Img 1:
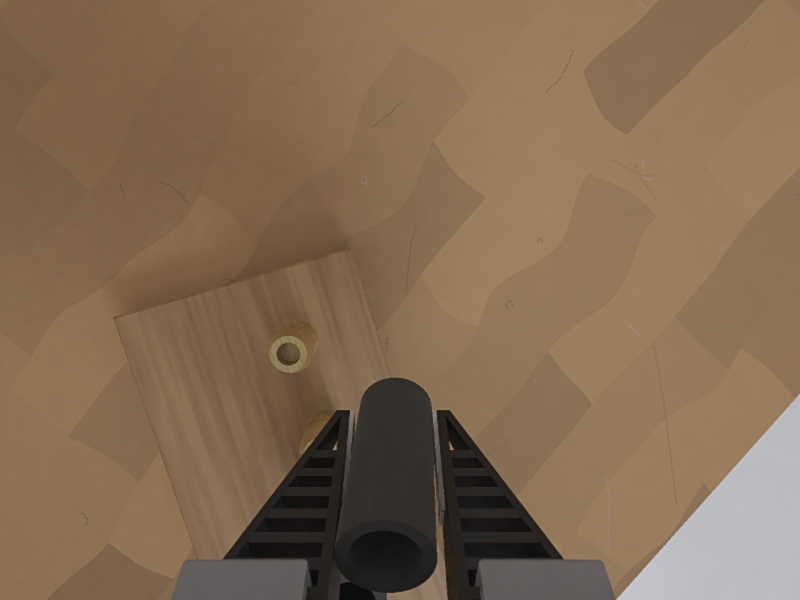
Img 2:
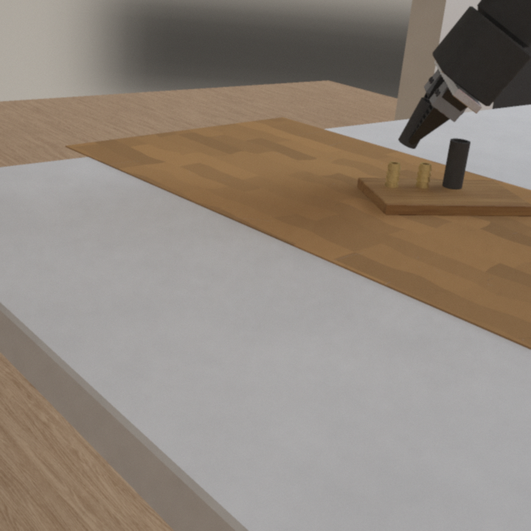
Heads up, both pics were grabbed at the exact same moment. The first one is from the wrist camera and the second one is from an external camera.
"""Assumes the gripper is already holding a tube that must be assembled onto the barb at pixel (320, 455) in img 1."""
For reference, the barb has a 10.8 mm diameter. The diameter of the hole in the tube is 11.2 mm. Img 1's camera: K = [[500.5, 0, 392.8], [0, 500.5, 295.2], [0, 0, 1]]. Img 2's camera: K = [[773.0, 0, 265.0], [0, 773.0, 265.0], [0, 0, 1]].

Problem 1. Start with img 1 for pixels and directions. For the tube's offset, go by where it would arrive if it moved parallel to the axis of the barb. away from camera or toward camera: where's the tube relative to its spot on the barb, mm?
toward camera, 15.0 mm
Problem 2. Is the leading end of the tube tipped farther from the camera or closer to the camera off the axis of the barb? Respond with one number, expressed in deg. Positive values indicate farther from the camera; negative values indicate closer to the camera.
-20
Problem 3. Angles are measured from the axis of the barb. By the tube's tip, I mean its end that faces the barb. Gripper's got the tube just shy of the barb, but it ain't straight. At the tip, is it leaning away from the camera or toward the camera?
Toward
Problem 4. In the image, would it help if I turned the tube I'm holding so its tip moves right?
No
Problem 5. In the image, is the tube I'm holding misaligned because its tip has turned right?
Yes
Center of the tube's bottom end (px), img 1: (396, 407)
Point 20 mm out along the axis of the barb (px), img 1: (312, 496)
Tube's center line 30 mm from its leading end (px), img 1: (388, 521)
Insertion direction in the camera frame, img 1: [-0.06, -0.08, 1.00]
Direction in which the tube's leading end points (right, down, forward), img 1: [0.05, -0.41, 0.91]
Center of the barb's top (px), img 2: (425, 163)
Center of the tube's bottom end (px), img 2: (406, 143)
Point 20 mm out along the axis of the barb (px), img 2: (430, 138)
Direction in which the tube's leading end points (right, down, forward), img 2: [-0.40, 0.78, 0.47]
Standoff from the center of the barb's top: 10.0 mm
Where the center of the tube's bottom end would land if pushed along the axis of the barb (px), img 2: (404, 156)
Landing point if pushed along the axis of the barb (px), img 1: (393, 394)
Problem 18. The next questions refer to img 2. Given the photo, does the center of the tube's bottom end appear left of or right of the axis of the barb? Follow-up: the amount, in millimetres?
Left, 16.7 mm
